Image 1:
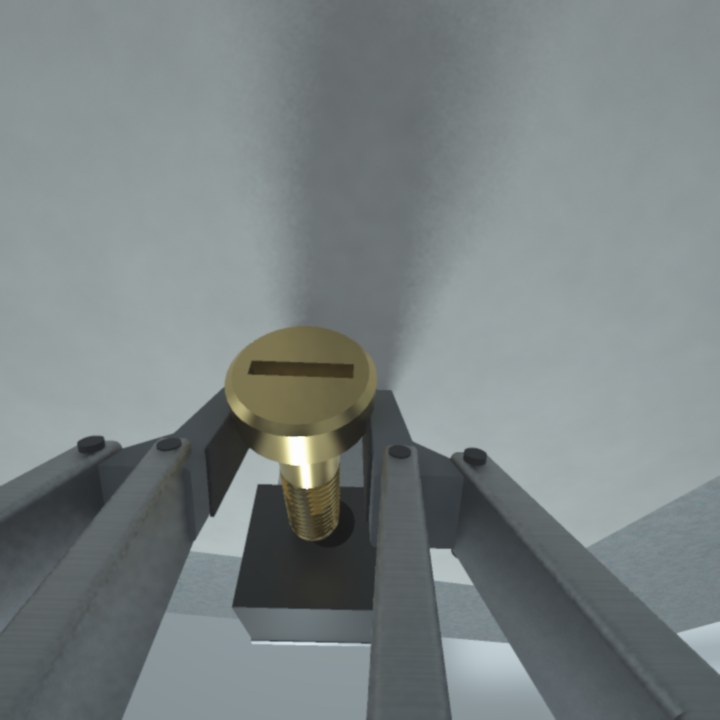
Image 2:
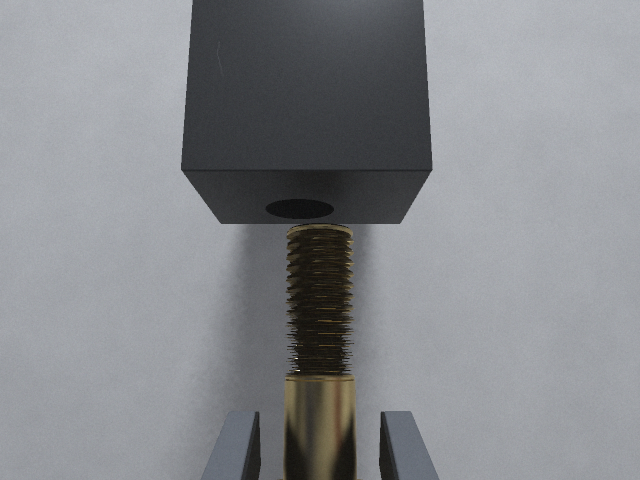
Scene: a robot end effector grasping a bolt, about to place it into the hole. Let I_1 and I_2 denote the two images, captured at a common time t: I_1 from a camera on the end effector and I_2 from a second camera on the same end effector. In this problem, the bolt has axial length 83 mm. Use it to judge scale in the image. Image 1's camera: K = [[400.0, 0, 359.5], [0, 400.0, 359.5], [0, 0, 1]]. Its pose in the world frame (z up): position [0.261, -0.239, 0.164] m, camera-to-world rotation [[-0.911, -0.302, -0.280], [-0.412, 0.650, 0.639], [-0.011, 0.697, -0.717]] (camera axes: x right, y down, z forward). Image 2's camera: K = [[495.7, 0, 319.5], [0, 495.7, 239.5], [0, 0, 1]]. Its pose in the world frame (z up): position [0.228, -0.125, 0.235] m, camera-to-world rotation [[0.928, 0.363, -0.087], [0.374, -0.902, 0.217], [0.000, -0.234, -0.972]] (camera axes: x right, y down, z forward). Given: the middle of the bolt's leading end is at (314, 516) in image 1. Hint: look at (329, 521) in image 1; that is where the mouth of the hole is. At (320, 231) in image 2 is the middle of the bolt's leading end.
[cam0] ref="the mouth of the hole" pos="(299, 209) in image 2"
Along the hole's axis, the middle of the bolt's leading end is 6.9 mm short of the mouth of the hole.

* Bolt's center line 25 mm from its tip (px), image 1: (311, 485)
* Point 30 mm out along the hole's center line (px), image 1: (329, 485)
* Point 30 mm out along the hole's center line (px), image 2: (298, 311)
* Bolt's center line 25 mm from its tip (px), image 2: (320, 317)
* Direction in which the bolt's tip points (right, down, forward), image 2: [0.00, -0.97, 0.23]
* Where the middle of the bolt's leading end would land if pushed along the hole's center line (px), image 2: (320, 208)
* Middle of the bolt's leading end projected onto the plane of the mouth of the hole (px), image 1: (315, 524)

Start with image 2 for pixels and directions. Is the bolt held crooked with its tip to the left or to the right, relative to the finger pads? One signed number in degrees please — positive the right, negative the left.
0

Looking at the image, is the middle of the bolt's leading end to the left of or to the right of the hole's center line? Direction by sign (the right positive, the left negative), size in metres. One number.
0.0060

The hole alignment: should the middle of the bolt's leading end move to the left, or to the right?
Left

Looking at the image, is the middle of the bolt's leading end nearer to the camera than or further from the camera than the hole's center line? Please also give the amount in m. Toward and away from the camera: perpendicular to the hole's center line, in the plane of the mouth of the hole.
0.0013 m nearer
